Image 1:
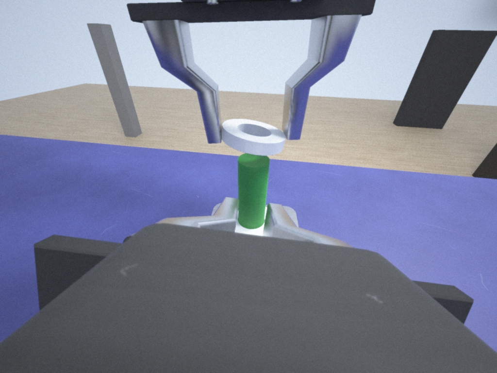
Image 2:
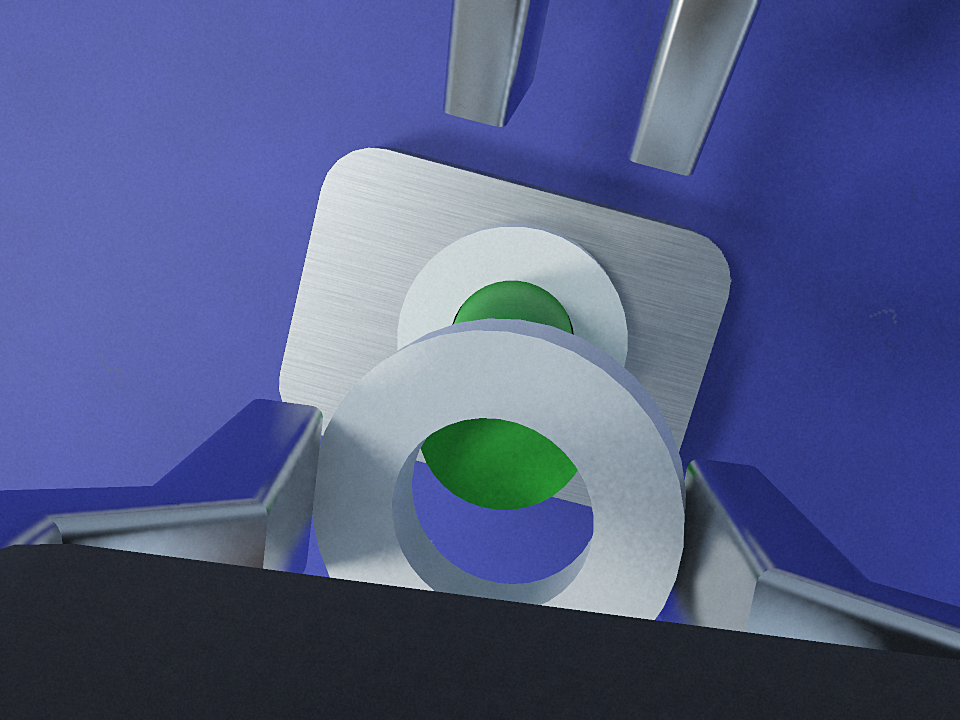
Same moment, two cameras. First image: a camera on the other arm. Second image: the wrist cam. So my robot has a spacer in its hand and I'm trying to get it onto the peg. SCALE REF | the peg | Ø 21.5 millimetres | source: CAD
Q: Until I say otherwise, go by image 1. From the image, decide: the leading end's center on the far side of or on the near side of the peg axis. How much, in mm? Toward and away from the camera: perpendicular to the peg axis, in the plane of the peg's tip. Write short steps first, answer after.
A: Image 1: leading end at (252, 141), peg at (253, 159)
Image 2: leading end at (504, 493), peg at (503, 428)
Let g be the gap along the axis, d the offset away from image 1's camera, and s the offset to the right in image 1
s ≈ -1.5 mm
In image 1 it looks 11.6 mm out along the axis: 0.88 g + 0.47 d = 11.6
In image 2 it looks 7.4 mm out along the axis: 0.28 g + 0.95 d - 0.13 s = 7.4
Solving: g = 10.8 mm, d = 4.4 mm
Answer: Far side, 4.4 mm
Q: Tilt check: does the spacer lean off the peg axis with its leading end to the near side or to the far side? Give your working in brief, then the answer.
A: If it were straight, the spacer would be seen about 67° from end-on
It's seen about 69° from end-on
Its back end leans 69 - 67 = 2° to the far side, so its leading end points to the near side
Answer: Near side
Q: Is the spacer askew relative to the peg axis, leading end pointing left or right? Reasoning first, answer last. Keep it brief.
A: Leading end at (252, 141)
10 mm back along its center line: (255, 126)
If it were straight, that would be at (252, 126)
The difference has a component of 2.6 px right
At about 1.59 px/mm, that's 2.6 / 1.59 = 1.6 mm
Its back end leans asin(1.6 / 10) = 9° that way, so its leading end points left
Answer: Left
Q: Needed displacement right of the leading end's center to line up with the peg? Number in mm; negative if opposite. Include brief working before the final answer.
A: Leading end at (252, 141), peg at (253, 159)
Gap along the axis ≈ 10.8 mm
Pushed straight on, it lands at (251, 156)
Its miss has a component of 2.2 px left
Scale that way ≈ 1.48 px/mm
Offset = 2.2 / 1.48 = 1.5 mm
Answer: 1.5
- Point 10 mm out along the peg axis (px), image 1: (254, 145)
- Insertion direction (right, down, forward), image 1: [-0.02, 0.81, 0.58]
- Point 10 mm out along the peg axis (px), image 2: (501, 452)
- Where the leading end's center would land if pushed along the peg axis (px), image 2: (506, 464)
